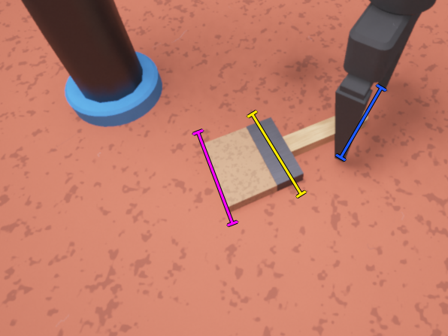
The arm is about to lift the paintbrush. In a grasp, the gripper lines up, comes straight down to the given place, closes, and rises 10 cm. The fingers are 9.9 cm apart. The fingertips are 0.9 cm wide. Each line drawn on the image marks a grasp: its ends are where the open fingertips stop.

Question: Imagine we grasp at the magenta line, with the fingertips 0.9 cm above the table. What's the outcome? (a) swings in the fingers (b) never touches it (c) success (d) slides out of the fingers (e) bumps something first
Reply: c
